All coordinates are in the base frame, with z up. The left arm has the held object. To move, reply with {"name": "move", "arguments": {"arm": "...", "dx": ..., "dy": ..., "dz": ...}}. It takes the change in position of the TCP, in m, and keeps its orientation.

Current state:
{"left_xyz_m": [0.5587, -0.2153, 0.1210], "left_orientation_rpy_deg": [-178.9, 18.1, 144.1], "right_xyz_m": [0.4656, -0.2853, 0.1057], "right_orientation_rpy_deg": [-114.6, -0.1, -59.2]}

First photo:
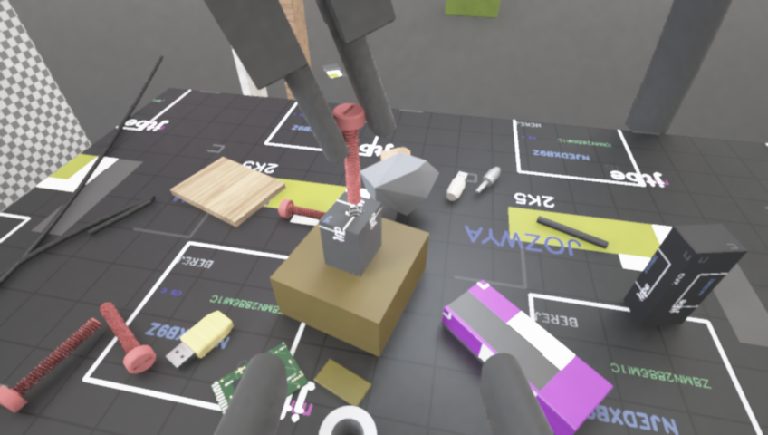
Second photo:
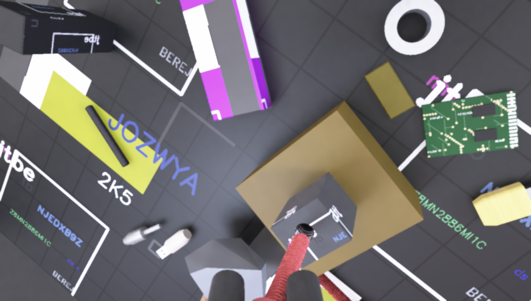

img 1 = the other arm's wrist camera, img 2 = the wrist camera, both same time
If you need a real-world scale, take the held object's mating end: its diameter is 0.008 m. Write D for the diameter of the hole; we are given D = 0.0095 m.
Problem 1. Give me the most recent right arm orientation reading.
[-114.6, -0.1, -59.2]
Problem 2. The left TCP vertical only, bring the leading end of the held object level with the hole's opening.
{"name": "move", "arguments": {"arm": "left", "dx": 0.0000, "dy": 0.0000, "dz": -0.0078}}
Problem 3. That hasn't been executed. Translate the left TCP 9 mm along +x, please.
{"name": "move", "arguments": {"arm": "left", "dx": 0.0090, "dy": 0.0000, "dz": 0.0000}}
